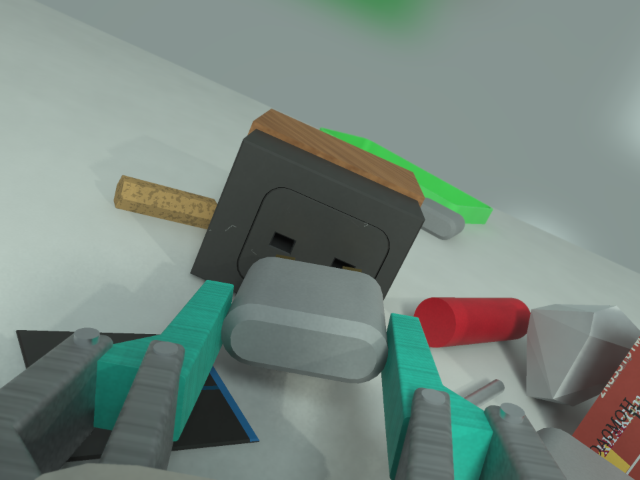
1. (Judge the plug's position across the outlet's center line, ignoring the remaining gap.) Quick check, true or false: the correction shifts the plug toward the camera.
True
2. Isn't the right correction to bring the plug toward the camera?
Yes
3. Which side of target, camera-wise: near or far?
Far.
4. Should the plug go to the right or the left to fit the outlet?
It should go to the left.
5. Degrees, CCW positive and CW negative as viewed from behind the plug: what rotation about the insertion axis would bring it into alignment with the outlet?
-14°
